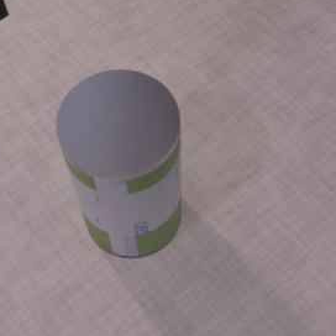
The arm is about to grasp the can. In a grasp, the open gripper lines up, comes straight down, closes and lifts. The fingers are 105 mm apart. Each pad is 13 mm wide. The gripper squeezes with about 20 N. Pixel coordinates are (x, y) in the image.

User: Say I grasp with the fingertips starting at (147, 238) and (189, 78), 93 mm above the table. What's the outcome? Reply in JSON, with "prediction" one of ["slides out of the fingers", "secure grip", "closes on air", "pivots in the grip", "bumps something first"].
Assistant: {"prediction": "slides out of the fingers"}
